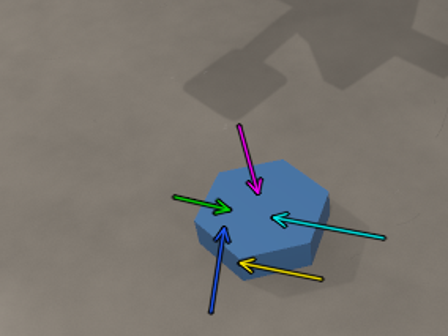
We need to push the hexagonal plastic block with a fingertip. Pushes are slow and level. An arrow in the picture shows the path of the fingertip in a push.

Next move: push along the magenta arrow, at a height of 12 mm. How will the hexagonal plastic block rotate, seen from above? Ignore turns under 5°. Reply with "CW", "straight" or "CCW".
straight
